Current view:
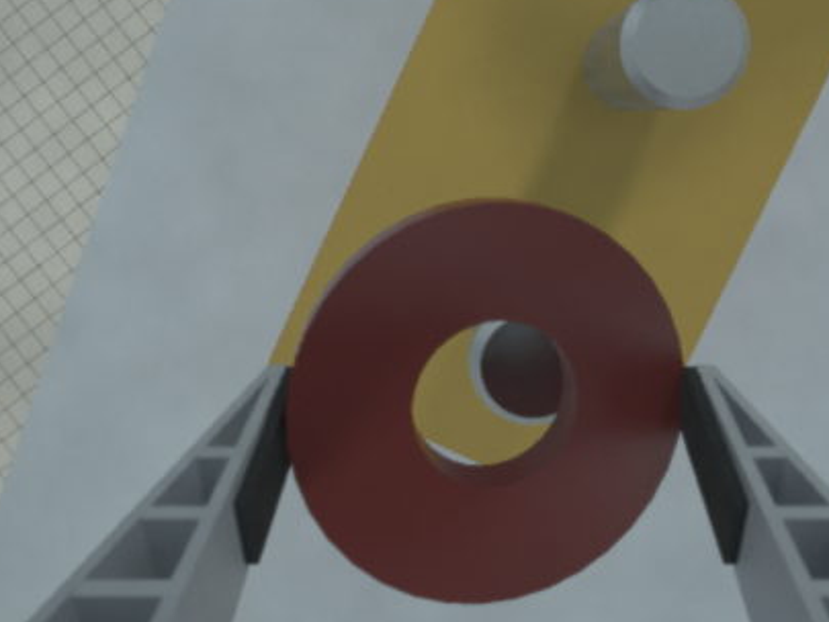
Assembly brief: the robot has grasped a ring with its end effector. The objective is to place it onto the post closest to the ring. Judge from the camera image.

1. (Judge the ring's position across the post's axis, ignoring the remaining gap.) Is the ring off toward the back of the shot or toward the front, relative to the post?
Toward the front
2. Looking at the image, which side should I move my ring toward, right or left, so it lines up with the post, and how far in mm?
Right, 7.6 mm
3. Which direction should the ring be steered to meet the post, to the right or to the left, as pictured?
It should be steered to the right.
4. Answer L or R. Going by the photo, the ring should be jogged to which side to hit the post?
R
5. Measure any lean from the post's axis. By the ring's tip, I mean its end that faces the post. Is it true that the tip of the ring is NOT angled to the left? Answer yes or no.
no
